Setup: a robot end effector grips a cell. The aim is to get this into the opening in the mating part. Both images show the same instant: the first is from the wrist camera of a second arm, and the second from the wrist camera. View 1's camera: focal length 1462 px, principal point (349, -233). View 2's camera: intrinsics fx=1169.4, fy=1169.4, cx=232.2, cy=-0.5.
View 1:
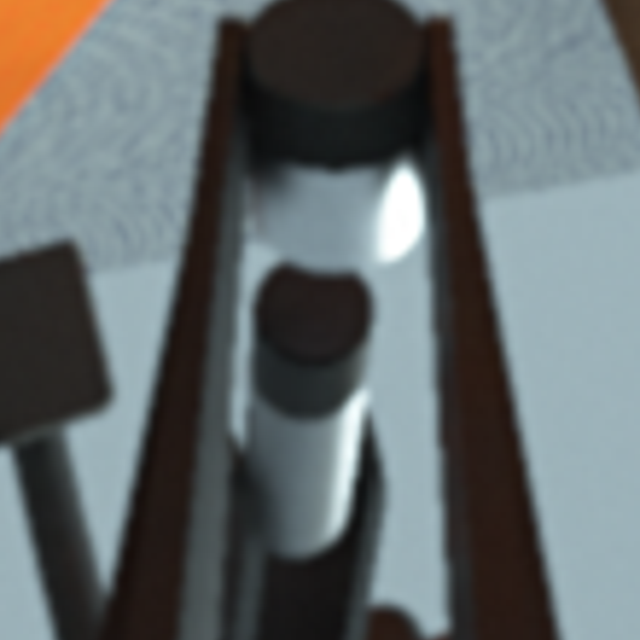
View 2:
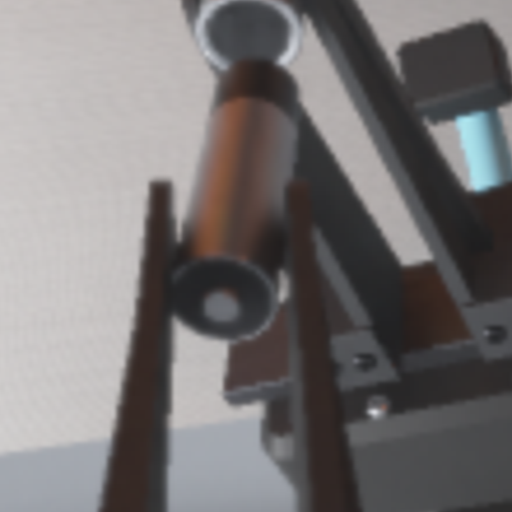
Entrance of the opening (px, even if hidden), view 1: (336, 203)
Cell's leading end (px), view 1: (313, 306)
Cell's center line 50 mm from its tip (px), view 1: (293, 502)
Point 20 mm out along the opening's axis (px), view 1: (337, 322)
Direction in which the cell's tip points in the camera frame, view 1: [0.07, -0.77, -0.64]
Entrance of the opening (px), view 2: (249, 36)
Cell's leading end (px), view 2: (257, 94)
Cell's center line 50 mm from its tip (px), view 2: (222, 300)
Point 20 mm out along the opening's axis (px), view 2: (236, 111)
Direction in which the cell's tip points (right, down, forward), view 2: [0.11, -0.45, 0.89]
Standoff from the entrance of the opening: 15 mm
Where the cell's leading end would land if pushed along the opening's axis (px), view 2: (266, 37)
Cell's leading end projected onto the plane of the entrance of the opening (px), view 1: (312, 213)
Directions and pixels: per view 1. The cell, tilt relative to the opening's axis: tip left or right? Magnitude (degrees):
Right, 4 deg
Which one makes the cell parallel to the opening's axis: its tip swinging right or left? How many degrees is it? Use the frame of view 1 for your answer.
Left, 4 deg
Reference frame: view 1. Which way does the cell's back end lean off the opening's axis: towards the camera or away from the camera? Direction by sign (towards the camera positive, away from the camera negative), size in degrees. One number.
-8
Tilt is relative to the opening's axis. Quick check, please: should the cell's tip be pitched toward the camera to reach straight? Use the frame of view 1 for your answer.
No
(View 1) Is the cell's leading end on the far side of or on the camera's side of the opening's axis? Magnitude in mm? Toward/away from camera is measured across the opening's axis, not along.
Camera's side, 1 mm
